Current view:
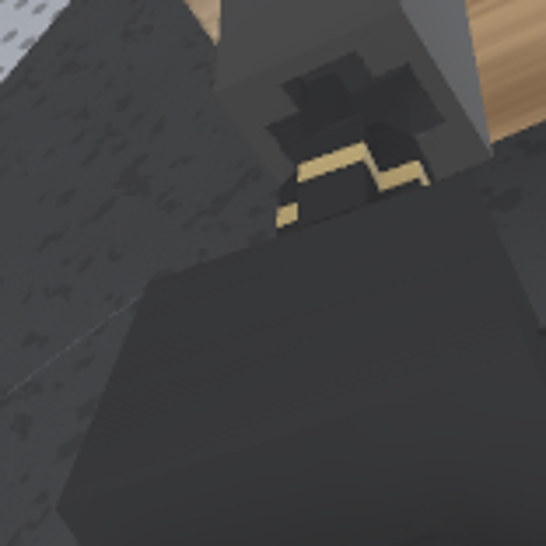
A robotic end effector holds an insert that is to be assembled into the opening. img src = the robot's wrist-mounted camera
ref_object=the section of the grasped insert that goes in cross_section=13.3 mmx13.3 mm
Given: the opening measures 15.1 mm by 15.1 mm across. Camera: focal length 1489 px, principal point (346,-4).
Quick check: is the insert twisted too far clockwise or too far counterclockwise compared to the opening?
clockwise

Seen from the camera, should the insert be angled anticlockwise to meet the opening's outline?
Yes

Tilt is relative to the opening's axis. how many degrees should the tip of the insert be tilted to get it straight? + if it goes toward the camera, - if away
+4.3°

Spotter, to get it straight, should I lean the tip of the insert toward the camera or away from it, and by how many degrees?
Toward the camera, 4.3°

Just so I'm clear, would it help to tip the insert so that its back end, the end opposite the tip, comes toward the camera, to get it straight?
No
